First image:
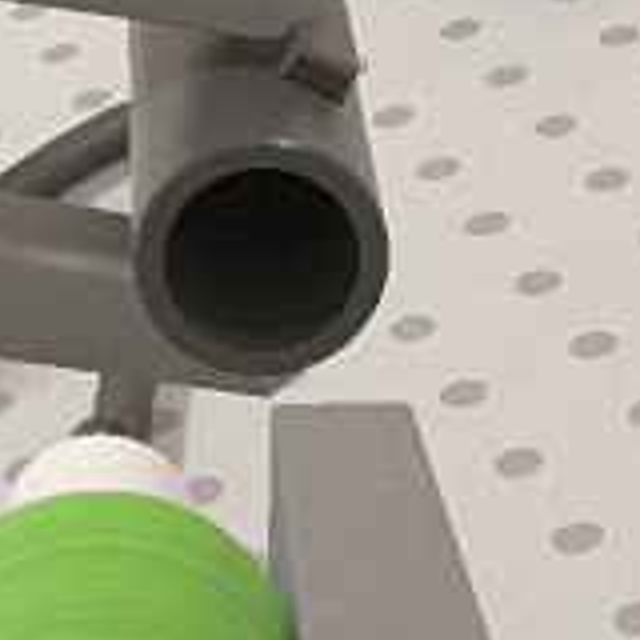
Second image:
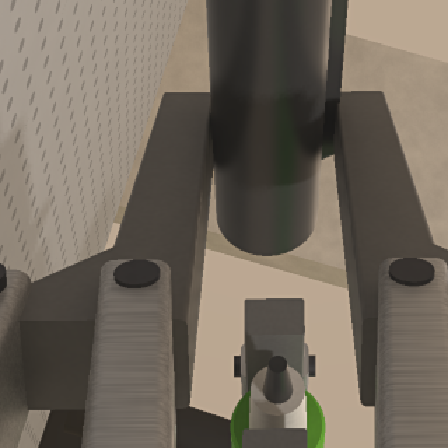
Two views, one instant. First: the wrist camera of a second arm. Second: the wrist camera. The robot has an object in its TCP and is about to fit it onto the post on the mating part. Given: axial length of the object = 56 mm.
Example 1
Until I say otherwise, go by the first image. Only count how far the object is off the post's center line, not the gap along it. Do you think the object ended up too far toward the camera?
No
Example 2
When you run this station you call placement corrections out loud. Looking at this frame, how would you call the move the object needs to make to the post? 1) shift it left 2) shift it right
1
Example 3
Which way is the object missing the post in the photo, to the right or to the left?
It's missing it to the right.
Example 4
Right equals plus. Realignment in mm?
-9.5 mm
